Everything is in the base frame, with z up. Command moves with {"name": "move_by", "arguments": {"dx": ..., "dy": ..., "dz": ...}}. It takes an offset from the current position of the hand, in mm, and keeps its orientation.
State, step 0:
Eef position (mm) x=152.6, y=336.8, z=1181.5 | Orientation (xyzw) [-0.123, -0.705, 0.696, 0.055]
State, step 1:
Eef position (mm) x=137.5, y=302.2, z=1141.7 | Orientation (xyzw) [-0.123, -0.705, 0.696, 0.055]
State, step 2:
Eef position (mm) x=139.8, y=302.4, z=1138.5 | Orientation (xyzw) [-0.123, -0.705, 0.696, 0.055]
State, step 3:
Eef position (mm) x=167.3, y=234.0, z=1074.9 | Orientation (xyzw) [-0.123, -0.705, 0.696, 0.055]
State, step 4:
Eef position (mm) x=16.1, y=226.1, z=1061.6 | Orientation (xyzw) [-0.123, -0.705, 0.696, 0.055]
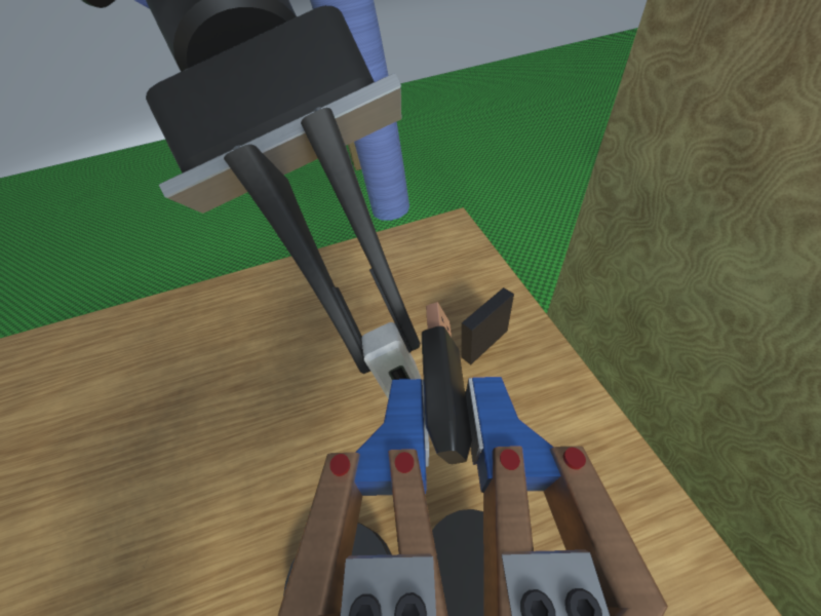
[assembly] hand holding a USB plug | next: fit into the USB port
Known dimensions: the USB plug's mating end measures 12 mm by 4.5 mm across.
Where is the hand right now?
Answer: x=16.1, y=226.1, z=1061.6

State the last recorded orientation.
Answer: [-0.123, -0.705, 0.696, 0.055]
